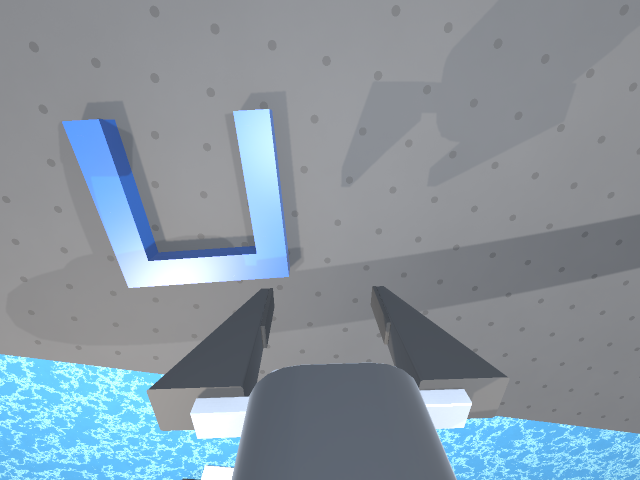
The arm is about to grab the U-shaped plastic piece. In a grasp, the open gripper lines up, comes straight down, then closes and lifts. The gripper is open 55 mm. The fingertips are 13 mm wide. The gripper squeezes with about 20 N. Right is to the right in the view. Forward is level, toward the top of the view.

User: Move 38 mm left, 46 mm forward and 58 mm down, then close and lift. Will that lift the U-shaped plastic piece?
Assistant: No.
